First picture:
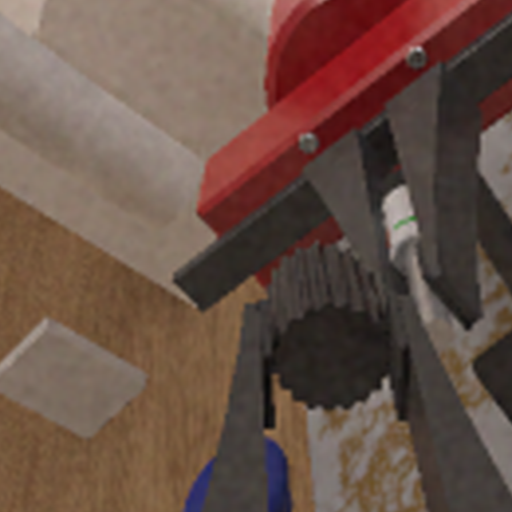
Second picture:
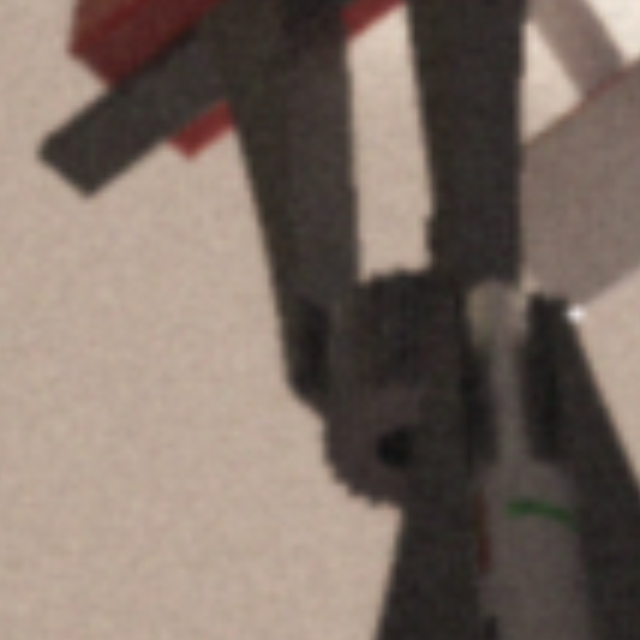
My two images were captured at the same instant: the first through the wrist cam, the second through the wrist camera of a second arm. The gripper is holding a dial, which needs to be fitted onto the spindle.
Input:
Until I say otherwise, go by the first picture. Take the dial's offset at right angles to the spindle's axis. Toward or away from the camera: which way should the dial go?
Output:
Away from the camera

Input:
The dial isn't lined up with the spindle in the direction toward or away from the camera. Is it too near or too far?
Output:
Too near

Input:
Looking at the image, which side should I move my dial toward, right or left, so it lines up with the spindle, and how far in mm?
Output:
Right, 17.9 mm

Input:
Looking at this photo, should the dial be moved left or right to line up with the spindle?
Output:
It should be moved right.

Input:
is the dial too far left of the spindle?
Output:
yes

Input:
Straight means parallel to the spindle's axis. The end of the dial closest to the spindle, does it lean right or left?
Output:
It leans left.
